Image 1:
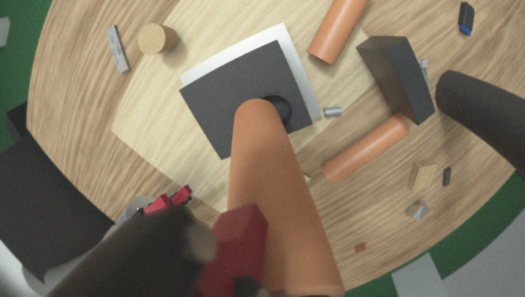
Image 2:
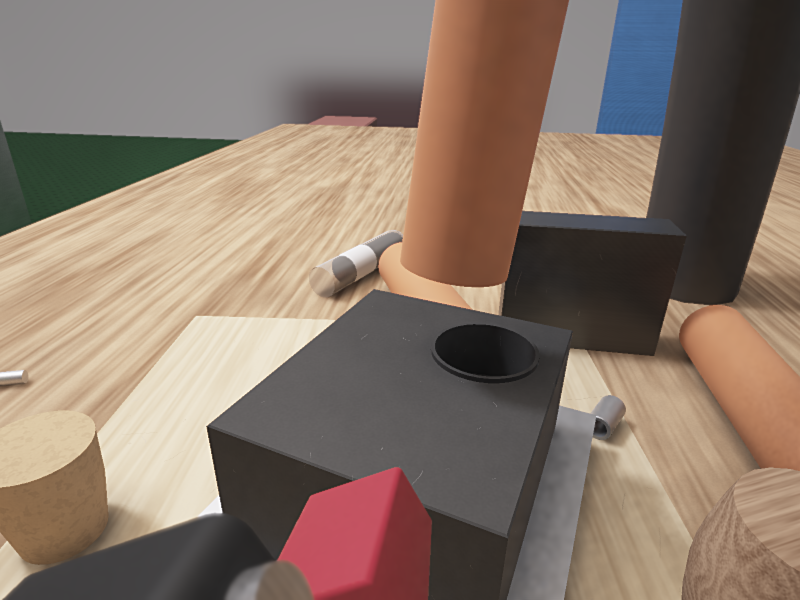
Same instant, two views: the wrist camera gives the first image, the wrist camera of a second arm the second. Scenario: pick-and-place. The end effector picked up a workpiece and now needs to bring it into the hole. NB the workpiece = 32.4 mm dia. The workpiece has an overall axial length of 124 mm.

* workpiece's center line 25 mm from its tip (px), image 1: x=259, y=135
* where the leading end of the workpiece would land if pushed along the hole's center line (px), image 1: x=259, y=107
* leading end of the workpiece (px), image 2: x=453, y=267
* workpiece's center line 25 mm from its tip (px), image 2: x=468, y=183
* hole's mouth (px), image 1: x=273, y=113
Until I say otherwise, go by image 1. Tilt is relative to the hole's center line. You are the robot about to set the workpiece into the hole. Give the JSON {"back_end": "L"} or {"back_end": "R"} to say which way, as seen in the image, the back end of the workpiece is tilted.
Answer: {"back_end": "R"}
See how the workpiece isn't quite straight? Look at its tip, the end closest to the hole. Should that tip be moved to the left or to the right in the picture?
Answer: Right
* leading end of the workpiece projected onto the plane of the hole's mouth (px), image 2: x=447, y=353
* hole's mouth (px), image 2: x=484, y=348
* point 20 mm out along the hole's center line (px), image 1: x=273, y=121
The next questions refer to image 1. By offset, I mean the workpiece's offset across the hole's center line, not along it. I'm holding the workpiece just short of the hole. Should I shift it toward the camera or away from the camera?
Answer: I should shift it away from the camera.
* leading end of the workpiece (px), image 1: x=256, y=119
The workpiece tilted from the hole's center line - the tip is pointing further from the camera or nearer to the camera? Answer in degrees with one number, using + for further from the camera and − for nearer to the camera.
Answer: -1
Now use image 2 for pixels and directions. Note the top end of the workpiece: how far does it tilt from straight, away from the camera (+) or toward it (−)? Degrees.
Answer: 5°
